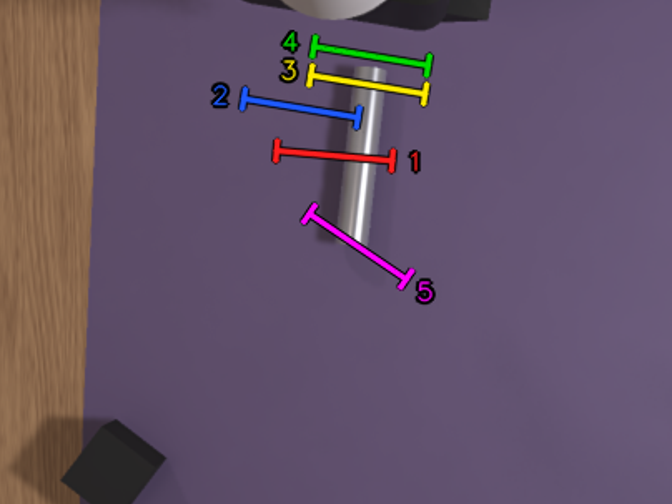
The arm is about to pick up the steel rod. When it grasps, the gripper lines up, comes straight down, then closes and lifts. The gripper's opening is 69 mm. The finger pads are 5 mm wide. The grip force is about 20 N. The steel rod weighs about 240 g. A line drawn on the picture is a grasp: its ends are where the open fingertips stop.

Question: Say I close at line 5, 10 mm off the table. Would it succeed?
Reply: No.
